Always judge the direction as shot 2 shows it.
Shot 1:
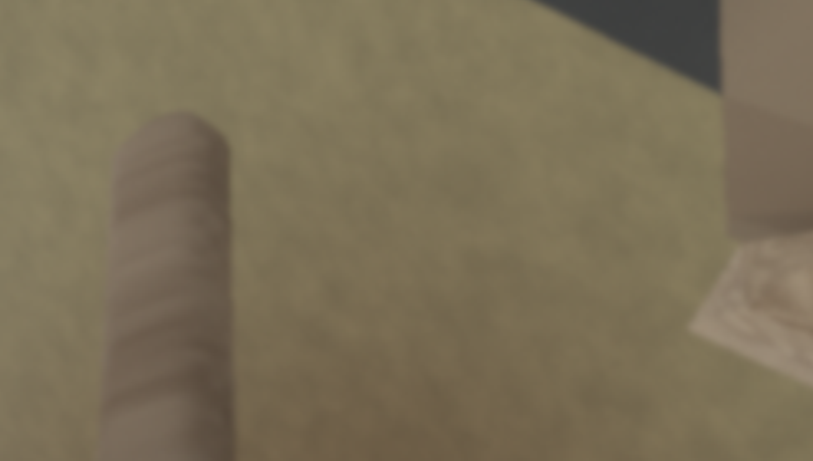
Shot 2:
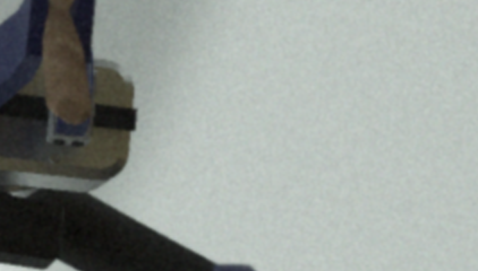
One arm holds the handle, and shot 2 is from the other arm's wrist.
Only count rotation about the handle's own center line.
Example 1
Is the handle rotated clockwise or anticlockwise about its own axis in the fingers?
Clockwise
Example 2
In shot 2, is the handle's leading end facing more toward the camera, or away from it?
Toward
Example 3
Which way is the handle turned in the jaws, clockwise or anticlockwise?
Clockwise
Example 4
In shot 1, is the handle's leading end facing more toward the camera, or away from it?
Away
